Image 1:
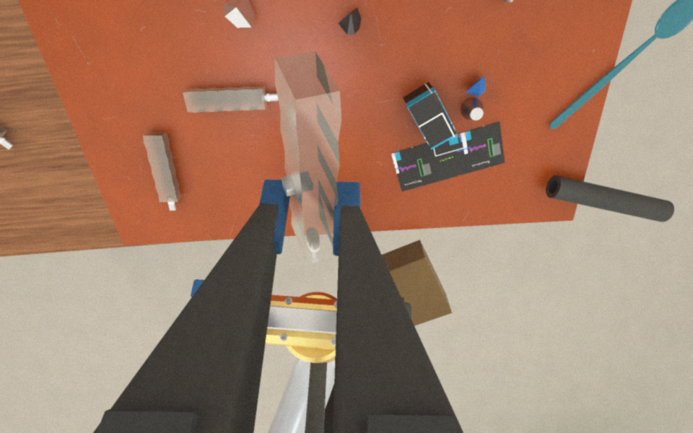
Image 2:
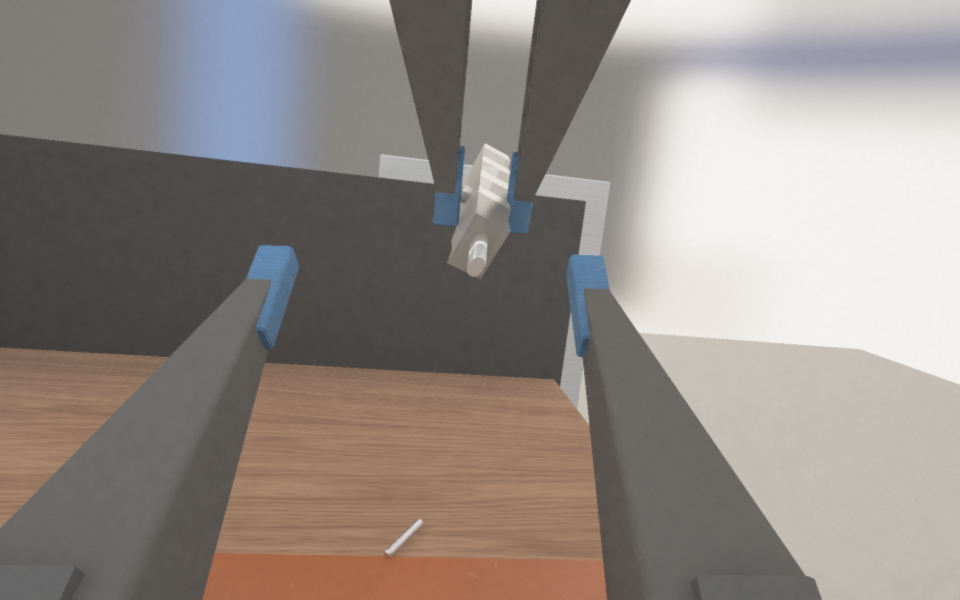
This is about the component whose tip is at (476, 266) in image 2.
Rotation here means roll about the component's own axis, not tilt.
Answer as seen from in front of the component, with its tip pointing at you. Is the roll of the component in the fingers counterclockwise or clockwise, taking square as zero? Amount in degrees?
22° clockwise

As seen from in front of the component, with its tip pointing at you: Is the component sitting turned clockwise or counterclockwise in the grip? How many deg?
22° clockwise
